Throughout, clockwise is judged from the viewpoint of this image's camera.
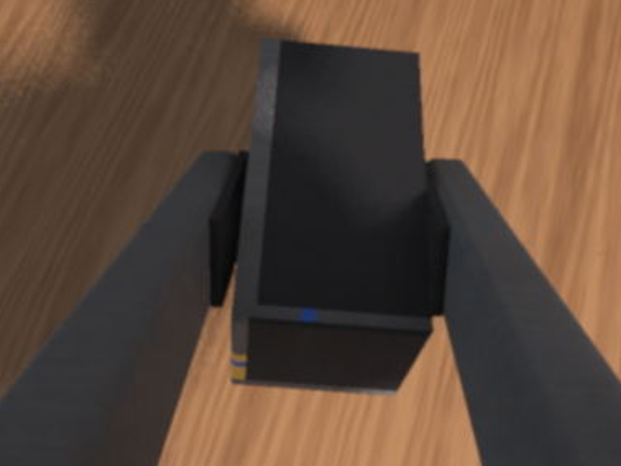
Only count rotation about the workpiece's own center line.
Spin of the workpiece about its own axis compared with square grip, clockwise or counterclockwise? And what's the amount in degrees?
Clockwise, 5°

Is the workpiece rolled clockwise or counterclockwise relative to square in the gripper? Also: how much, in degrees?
Clockwise, 5°
